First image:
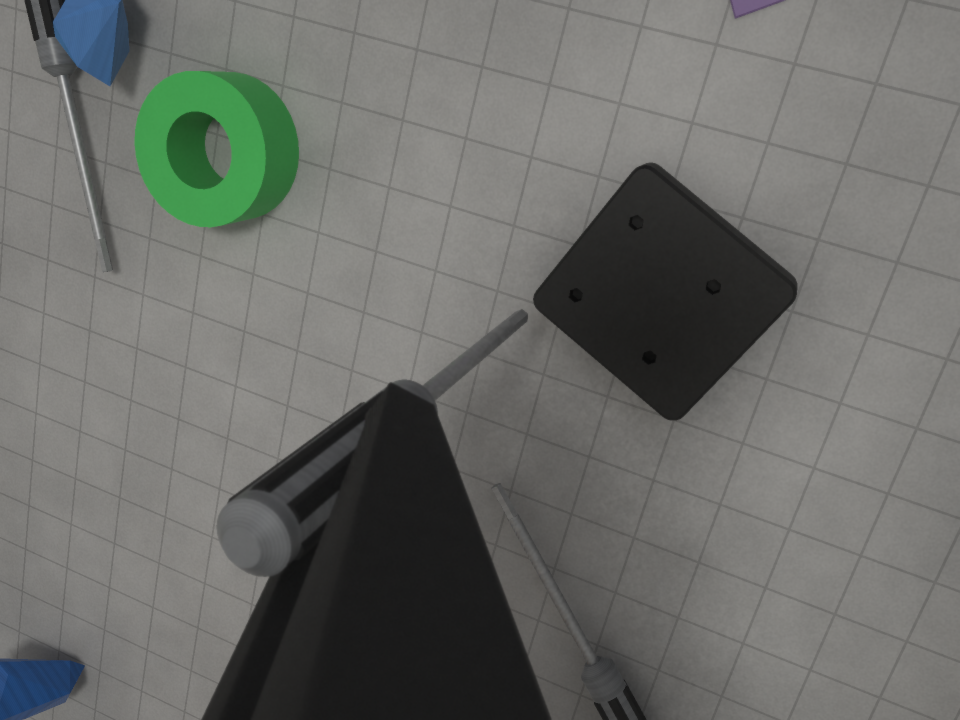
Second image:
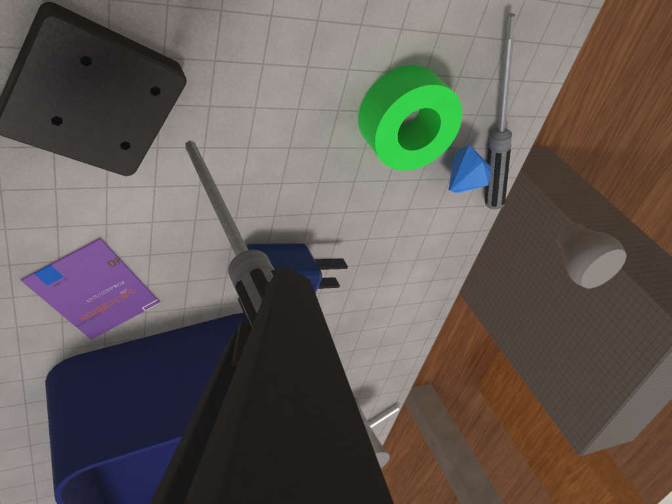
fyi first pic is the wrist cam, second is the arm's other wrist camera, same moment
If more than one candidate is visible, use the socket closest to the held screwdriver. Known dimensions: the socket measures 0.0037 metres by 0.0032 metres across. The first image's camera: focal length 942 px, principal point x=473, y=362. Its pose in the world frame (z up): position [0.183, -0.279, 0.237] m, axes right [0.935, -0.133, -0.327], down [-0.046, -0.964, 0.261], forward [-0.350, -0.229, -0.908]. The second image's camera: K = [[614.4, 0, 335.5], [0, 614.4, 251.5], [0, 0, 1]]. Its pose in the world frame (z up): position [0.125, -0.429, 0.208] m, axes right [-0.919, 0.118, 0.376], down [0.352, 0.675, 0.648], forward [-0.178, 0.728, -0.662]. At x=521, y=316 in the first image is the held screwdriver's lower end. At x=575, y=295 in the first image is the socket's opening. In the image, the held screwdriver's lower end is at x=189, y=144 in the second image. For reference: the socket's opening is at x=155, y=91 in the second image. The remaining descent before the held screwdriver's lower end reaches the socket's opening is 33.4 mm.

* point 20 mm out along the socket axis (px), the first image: x=555, y=312
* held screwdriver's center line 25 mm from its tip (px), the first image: x=482, y=348
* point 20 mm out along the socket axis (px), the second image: x=166, y=120
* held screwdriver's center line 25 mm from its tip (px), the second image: x=210, y=188
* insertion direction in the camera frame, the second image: [-0.38, -0.65, 0.66]
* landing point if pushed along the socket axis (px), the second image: x=168, y=93
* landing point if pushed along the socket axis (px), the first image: x=559, y=287

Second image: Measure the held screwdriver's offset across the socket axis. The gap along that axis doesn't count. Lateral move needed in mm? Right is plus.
-4.0 mm

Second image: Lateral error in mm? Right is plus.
4.0 mm

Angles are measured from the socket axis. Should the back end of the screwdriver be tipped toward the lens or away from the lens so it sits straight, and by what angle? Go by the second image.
Away from the lens, 2°

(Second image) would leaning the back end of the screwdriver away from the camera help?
yes

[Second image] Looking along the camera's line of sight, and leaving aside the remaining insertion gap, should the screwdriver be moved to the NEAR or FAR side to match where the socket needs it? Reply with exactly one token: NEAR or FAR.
NEAR

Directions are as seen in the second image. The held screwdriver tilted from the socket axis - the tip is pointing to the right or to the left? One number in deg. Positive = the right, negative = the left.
-2

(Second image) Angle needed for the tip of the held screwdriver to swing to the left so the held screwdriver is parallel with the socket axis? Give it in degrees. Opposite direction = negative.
-2

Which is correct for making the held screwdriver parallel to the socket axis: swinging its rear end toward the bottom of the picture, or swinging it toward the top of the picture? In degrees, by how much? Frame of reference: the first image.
2° up

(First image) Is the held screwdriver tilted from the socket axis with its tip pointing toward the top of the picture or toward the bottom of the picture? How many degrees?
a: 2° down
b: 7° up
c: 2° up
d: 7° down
c

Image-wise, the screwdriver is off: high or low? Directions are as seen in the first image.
High

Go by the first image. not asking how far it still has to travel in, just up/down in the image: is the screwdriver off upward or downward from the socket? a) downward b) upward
b
